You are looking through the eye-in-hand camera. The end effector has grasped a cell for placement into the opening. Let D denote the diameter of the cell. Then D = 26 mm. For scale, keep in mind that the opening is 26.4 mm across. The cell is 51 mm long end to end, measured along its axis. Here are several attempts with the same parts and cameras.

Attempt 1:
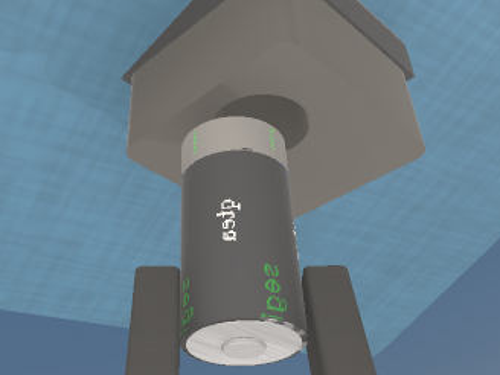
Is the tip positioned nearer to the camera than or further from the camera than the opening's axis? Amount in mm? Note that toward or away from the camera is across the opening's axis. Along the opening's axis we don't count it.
4.8 mm nearer

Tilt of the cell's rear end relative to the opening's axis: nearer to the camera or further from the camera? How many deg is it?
0 degrees

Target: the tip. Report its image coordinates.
[233, 148]

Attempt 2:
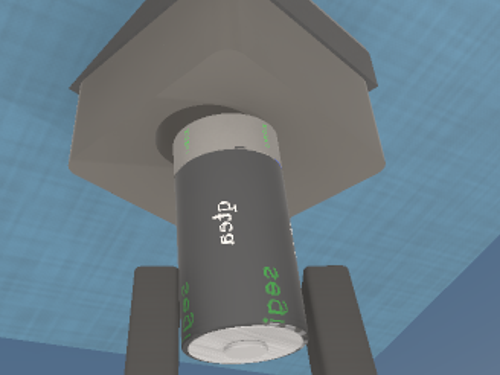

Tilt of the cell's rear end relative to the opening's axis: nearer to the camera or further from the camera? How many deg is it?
5 degrees further

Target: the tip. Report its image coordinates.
[225, 143]

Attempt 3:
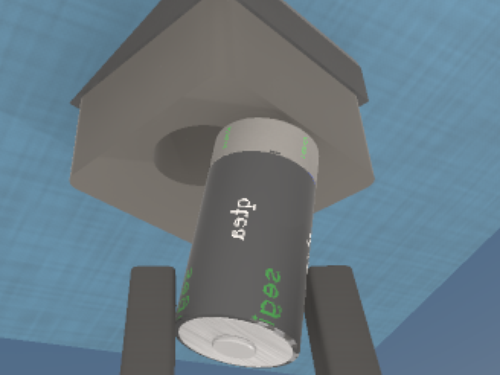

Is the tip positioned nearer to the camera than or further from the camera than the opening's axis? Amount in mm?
4.9 mm nearer

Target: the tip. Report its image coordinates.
[266, 150]

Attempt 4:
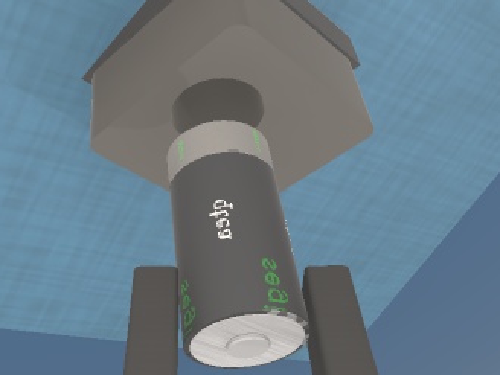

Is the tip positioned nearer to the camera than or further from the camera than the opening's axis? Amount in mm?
4.5 mm nearer

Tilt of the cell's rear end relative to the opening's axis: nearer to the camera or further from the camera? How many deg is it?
0 degrees

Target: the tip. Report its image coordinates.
[217, 154]

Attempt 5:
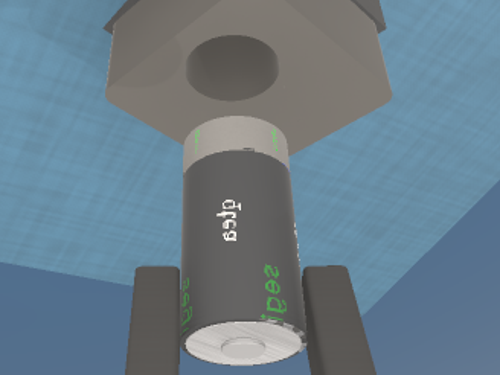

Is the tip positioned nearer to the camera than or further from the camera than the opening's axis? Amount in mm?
0.0 mm

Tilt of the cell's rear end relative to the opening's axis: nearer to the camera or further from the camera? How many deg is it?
0 degrees

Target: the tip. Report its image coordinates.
[235, 147]

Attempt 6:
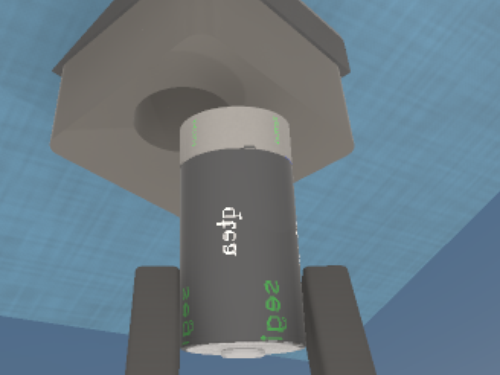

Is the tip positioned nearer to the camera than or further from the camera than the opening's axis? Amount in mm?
9.1 mm nearer

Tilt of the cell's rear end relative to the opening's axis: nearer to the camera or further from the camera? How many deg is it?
15 degrees further

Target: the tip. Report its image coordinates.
[234, 129]

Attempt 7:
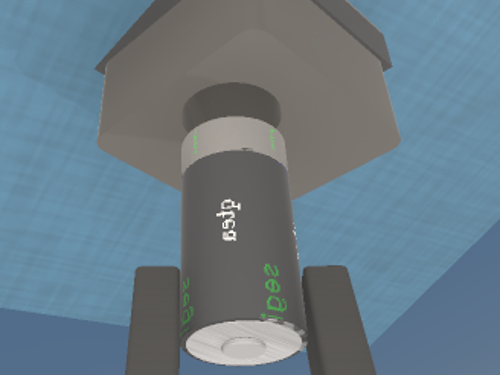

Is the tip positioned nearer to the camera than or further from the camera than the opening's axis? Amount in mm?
0.0 mm

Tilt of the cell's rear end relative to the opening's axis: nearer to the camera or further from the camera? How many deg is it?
0 degrees

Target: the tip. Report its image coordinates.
[233, 148]

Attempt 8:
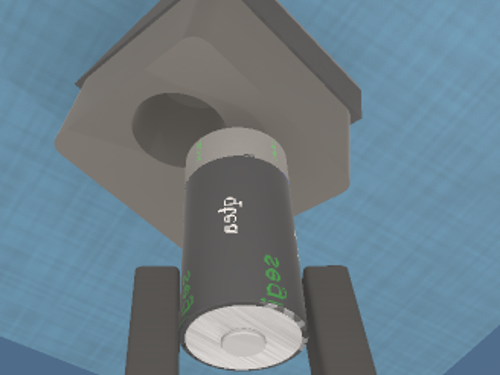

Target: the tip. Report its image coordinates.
[235, 164]
